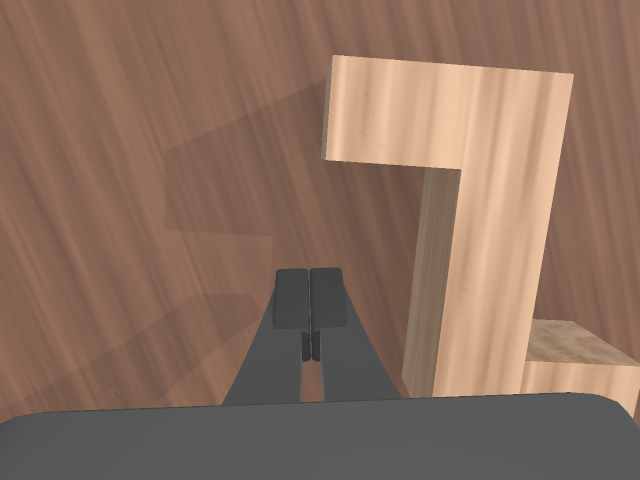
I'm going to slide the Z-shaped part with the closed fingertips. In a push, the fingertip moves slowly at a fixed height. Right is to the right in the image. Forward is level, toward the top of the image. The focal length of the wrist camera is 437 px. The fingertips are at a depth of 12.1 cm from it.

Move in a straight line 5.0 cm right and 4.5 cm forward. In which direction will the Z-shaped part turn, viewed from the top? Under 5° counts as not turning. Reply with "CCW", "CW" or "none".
CW

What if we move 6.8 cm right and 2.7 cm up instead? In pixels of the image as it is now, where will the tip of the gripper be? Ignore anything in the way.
[619, 315]
